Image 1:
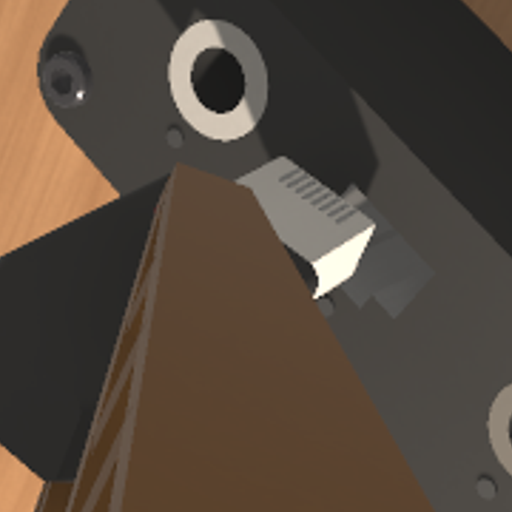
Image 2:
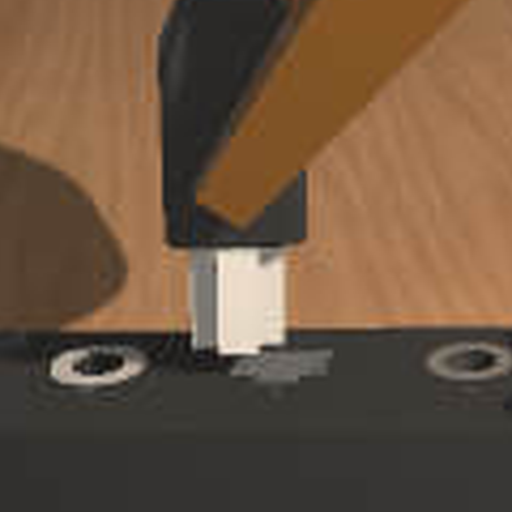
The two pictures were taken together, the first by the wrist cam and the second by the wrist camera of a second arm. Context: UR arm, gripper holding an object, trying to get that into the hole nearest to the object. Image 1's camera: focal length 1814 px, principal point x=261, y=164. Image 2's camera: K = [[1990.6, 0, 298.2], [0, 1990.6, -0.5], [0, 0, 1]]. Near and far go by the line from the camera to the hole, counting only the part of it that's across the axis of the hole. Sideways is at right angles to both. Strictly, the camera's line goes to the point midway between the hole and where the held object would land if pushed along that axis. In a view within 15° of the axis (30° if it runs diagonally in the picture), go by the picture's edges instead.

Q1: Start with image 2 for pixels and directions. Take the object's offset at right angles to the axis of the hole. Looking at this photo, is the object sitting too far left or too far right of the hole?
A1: It's sitting too far left.
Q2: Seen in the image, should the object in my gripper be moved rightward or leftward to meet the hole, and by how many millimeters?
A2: Rightward, 5.4 mm
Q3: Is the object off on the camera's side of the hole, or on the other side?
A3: the other side
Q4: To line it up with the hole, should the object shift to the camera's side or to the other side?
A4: the camera's side
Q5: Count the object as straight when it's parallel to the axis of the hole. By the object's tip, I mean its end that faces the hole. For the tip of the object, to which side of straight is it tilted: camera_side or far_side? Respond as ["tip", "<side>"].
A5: ["tip", "far_side"]
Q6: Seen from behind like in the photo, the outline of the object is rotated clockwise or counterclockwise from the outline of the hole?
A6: counterclockwise
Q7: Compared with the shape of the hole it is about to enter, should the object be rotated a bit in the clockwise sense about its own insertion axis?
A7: Yes
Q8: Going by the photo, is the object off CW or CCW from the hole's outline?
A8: It's off 11.1° CCW.
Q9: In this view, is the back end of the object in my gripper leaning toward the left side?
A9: No
